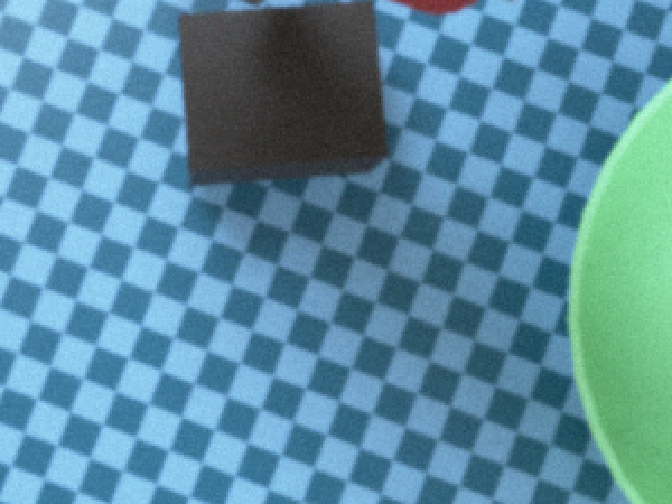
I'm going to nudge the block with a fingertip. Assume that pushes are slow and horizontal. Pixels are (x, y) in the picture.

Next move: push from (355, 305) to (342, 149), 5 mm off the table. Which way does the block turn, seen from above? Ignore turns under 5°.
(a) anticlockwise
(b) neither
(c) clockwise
a
